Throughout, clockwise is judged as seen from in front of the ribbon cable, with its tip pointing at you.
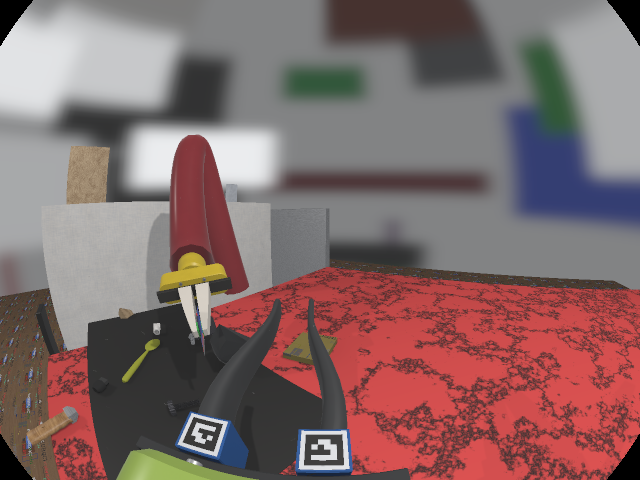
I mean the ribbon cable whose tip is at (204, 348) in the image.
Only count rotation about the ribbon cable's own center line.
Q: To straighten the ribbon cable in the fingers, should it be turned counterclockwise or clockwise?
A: Counterclockwise
